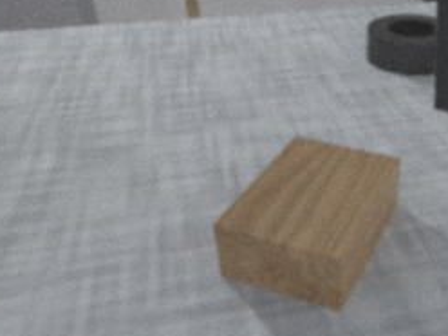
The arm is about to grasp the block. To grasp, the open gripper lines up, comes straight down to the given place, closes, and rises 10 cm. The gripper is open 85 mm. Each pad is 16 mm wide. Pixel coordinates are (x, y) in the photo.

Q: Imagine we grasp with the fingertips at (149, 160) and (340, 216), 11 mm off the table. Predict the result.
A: A finger hits the block on the way in.
